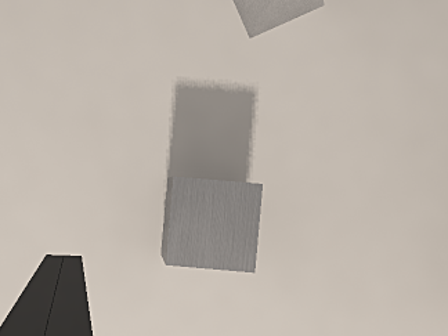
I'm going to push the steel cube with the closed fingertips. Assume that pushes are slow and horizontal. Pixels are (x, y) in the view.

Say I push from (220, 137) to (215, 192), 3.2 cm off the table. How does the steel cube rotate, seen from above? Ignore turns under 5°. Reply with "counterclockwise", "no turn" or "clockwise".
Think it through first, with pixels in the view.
In the view, it goes mostly down.
The center of mass is at (208, 221). Projected to the push's height, it's at (212, 223).
The push's line passes through the center of mass.
Pushing down, through the center of mass, slides it with almost no turn.
Answer: no turn
